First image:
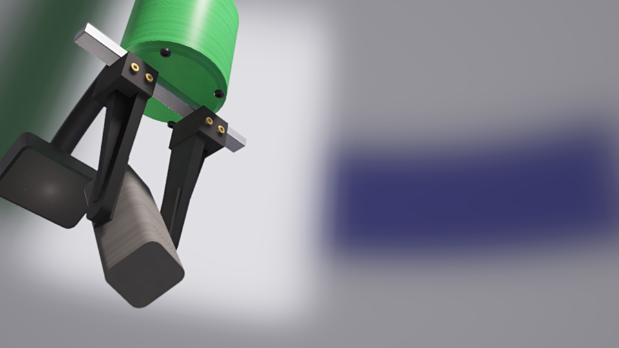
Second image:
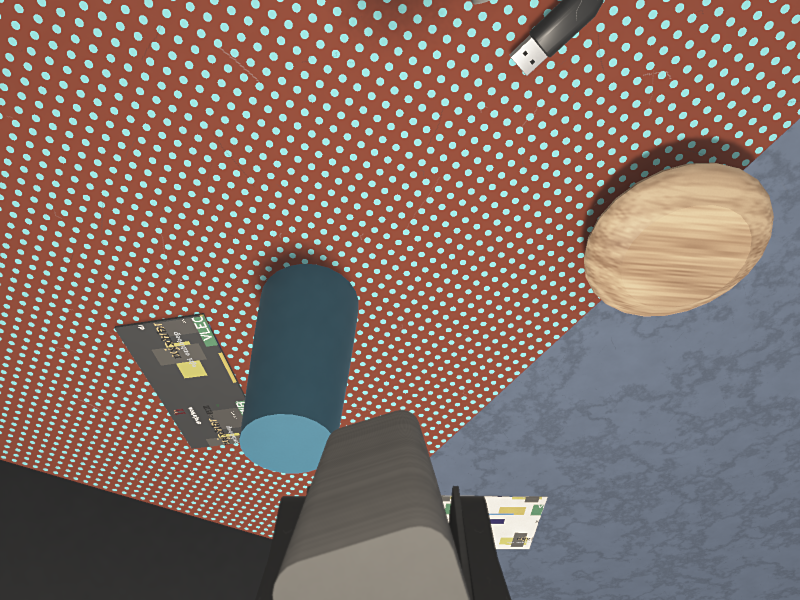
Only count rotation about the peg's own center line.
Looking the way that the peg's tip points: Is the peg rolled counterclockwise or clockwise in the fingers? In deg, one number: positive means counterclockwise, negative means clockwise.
+17
